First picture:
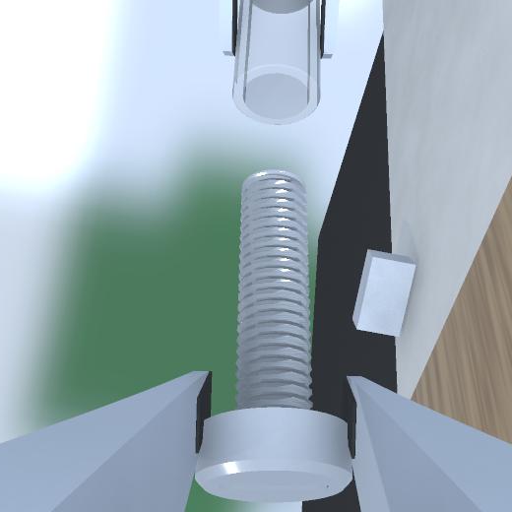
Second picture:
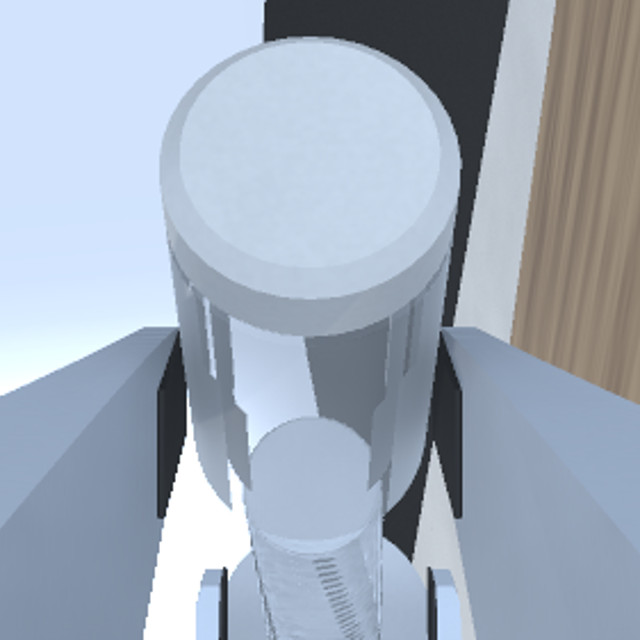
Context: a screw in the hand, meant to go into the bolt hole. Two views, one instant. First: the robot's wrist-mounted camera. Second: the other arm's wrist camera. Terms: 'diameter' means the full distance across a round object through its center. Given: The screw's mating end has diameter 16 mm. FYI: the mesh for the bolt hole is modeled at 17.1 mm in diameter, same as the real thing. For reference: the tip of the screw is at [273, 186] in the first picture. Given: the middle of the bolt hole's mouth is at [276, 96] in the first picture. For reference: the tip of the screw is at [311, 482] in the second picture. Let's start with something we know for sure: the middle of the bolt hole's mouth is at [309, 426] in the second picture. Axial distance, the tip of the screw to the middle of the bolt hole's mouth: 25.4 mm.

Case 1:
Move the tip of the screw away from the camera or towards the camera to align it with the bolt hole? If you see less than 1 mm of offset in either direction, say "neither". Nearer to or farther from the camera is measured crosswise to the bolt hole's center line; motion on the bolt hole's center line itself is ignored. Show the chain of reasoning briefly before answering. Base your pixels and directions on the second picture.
The second picture: leading end at [311, 482], bolt hole at [309, 426]
The first picture: leading end at [273, 186], bolt hole at [276, 96]
Let g be the gap along the axis, d the offset away from the second picture's camera, and s the offset to the right in the second picture
s ≈ 0.2 mm
In the second picture it looks 5.9 mm out along the axis: 0.38 g - 0.92 d = 5.9
In the first picture it looks 21.4 mm out along the axis: 0.74 g + 0.68 d - 0.01 s = 21.4
Solving: g = 25.2 mm, d = 4.0 mm
Answer: towards
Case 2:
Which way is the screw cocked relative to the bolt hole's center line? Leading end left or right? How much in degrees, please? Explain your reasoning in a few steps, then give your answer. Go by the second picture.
Leading end at [311, 482]
50 mm back along its center line: [322, 611]
If it were straight, that would be at [311, 621]
The difference has a component of 11.6 px right
At about 7.48 px/mm, that's 11.6 / 7.48 = 1.6 mm
Its tail end leans asin(1.6 / 50) = 2° that way, so its leading end points left
Answer: left, 2°
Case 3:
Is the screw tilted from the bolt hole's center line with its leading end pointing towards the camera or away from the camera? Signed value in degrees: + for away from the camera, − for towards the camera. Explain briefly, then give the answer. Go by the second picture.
Leading end at [311, 482]
50 mm back along its center line: [322, 611]
If it were straight, that would be at [311, 621]
The difference has a component of 10.6 px away from the camera
At about 7.69 px/mm, that's 10.6 / 7.69 = 1.4 mm
Its tail end leans asin(1.4 / 50) = 2° that way, so its leading end points towards the camera
Answer: -2
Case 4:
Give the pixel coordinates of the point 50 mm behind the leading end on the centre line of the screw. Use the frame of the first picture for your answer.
[273, 387]
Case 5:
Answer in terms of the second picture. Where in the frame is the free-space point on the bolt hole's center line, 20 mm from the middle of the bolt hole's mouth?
[309, 501]
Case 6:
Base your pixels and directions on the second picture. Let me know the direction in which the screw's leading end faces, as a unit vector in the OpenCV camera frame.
[-0.03, -0.59, -0.81]
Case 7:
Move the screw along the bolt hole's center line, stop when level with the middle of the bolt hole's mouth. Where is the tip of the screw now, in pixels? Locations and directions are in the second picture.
[312, 387]
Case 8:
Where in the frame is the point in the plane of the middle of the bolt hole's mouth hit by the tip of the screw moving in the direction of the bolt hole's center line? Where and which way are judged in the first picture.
[277, 107]
